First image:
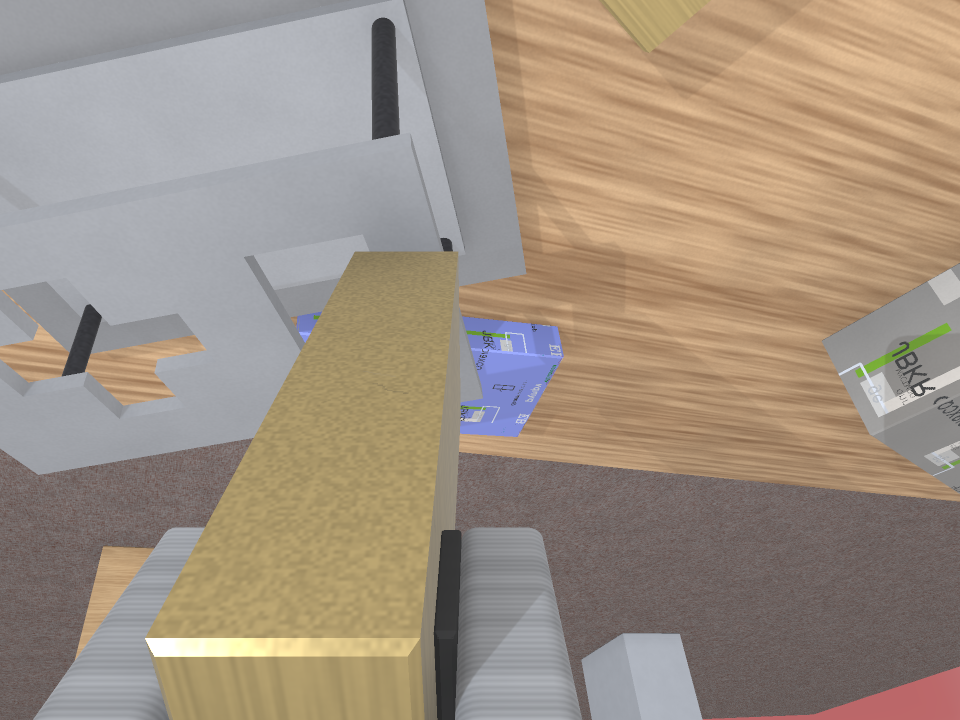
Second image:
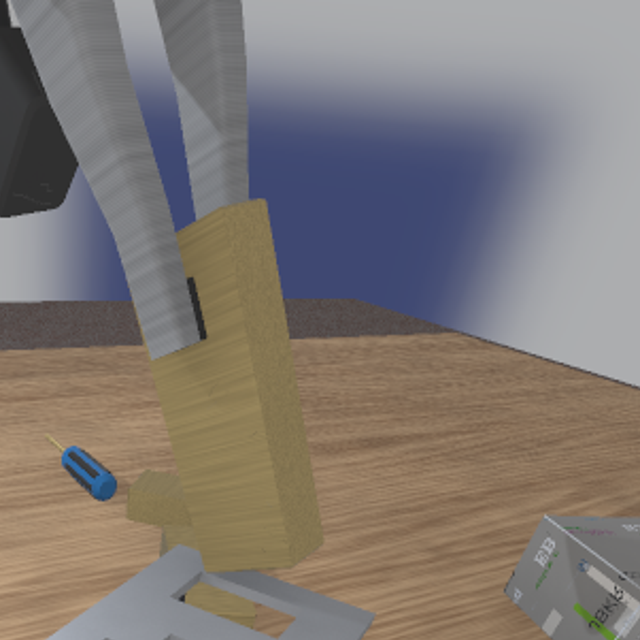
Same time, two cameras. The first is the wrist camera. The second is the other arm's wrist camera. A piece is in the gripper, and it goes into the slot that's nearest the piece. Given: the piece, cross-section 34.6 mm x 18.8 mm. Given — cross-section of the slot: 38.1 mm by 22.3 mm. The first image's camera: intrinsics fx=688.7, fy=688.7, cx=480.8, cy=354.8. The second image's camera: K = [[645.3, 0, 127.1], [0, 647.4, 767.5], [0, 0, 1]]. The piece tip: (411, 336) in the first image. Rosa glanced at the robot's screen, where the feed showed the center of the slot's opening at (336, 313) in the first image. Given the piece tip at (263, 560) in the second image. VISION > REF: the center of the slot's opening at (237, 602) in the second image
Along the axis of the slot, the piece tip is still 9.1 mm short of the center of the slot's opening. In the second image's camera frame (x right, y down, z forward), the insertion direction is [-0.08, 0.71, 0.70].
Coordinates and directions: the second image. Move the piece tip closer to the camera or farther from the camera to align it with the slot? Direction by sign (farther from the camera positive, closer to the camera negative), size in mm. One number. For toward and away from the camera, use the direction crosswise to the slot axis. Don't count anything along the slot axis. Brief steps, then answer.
The second image: tip at (263, 560), slot at (237, 602)
The first image: tip at (411, 336), slot at (336, 313)
Let g be the gap along the axis, d the offset away from the second image's camera, and s the offset to the right in the second image
s ≈ 5.2 mm
In the second image it looks 14.8 mm out along the axis: 0.87 g + 0.49 d - 0.01 s = 14.8
In the first image it looks 3.7 mm out along the axis: 0.75 g - 0.41 d + 0.52 s = 3.7
Solving: g = 9.1 mm, d = 14.2 mm
=> -14.2
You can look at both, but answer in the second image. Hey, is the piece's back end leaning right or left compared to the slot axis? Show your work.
Tip at (263, 560)
50 mm back along its center line: (226, 393)
If it were straight, that would be at (304, 389)
The difference has a component of 76.3 px left
At about 3.55 px/mm, that's 76.3 / 3.55 = 21.5 mm
Its back end leans asin(21.5 / 50) = 25° that way, so its tip points right
=> left
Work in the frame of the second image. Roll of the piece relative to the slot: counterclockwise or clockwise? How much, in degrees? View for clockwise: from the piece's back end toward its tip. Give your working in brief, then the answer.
Across its tip, its midline runs from (224, 563) to (306, 556)
Matched to the slot, that would run from (219, 566) to (311, 553)
So it's rolled about 10° clockwise
=> clockwise, 10°
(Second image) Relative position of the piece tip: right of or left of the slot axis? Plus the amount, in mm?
right, 5.2 mm
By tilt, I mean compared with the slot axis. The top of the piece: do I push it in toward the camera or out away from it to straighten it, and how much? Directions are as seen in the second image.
In toward the camera, 8 degrees
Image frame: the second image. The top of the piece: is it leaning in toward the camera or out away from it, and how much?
Out away from the camera, 8 degrees
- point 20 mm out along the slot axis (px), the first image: (333, 394)
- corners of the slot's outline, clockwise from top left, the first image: (243, 257), (362, 234), (412, 359), (316, 376)
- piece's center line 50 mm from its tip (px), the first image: (375, 497)
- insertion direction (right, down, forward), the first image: [-0.10, -0.79, 0.61]
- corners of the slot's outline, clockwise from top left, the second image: (169, 596), (201, 571), (304, 608), (277, 639)
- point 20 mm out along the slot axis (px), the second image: (249, 544)
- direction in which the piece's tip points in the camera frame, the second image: [0.32, 0.81, 0.49]
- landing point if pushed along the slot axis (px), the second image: (257, 585)
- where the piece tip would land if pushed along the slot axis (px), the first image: (409, 301)
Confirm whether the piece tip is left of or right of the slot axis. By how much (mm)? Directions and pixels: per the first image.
right, 14.6 mm
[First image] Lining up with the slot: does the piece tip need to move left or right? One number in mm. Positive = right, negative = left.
-14.6
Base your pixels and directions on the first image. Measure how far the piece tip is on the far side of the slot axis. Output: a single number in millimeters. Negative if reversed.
-3.7
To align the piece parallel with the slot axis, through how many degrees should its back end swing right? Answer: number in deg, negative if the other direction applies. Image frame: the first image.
8
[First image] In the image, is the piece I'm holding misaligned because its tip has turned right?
Yes
